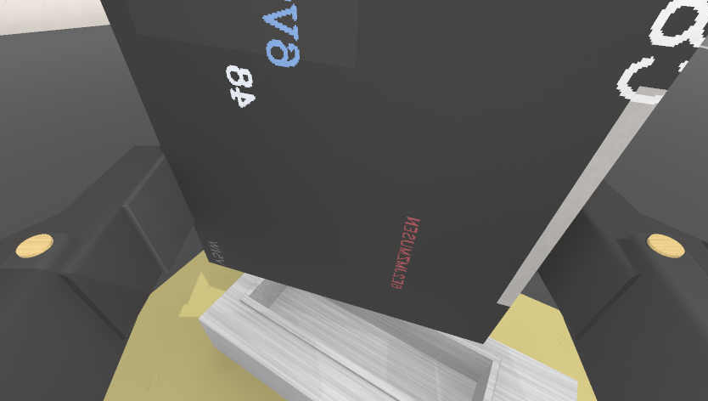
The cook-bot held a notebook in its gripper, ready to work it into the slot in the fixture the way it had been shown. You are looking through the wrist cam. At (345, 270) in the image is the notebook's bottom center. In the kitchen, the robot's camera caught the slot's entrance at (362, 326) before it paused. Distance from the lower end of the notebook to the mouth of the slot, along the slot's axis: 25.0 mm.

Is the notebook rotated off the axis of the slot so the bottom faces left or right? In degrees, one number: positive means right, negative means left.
-1
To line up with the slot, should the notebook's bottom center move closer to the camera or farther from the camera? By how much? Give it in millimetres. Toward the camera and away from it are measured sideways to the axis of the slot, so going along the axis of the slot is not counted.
closer, 5.4 mm
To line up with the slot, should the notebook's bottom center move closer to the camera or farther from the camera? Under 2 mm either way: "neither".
closer
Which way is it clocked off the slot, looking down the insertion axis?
Counterclockwise
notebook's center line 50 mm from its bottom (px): (353, 134)
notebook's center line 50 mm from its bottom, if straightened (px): (348, 133)
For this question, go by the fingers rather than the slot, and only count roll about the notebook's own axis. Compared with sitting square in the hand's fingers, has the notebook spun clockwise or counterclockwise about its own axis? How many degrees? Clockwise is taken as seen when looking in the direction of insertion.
clockwise, 17 deg
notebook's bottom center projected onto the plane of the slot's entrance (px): (345, 311)
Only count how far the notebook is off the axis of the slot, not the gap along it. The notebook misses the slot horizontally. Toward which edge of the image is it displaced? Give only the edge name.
left
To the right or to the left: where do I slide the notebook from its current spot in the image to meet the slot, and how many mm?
To the right, 6.4 mm
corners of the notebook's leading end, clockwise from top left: (245, 217), (481, 279), (481, 342), (211, 261)
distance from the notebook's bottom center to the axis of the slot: 8.4 mm
